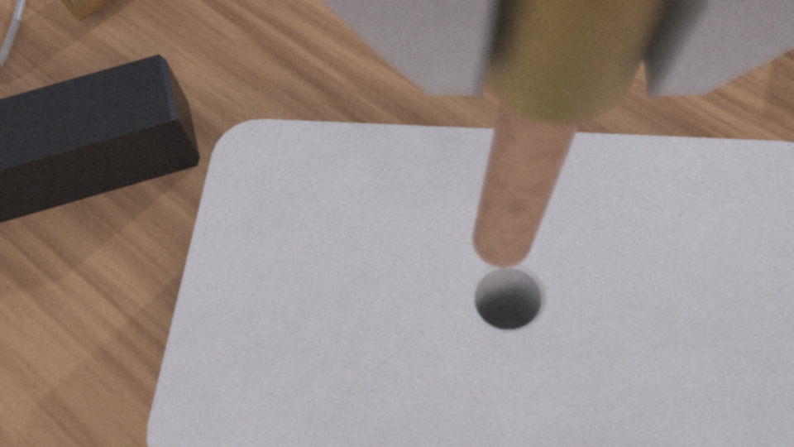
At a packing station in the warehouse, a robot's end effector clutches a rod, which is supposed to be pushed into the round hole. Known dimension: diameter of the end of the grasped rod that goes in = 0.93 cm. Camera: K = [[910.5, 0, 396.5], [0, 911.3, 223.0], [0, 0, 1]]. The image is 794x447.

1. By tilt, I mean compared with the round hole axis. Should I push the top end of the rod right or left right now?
Left

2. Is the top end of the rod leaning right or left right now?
Right

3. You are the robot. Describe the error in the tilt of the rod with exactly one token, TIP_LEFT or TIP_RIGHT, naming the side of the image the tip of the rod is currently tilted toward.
TIP_LEFT

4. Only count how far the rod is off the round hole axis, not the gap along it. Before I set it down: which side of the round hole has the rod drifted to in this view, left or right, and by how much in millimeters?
Left, 1 millimeter

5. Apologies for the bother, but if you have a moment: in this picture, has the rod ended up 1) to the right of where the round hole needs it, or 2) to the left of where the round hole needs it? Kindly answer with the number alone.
2

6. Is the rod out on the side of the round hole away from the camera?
No

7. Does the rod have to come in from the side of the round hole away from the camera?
No

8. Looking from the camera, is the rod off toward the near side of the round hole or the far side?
Near side

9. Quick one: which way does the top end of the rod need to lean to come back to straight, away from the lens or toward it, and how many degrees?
Away from the lens, 4°

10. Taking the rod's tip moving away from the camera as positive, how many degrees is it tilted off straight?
4°

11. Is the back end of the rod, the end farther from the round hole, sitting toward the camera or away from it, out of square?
Toward the camera
